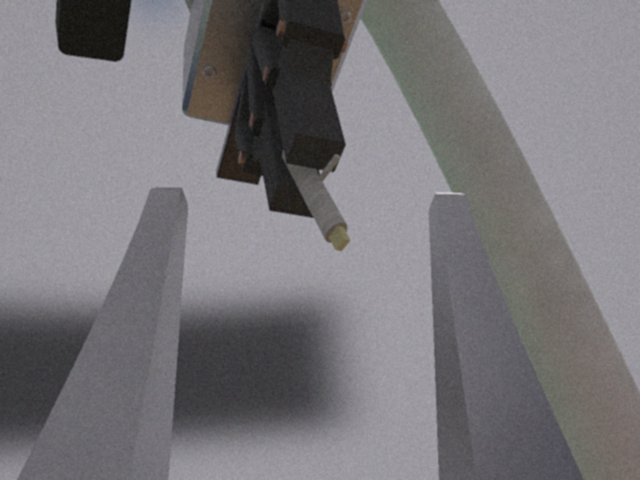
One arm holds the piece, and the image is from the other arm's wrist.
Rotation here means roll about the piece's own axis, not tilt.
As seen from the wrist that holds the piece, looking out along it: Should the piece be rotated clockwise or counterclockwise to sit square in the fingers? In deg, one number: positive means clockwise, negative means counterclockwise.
16
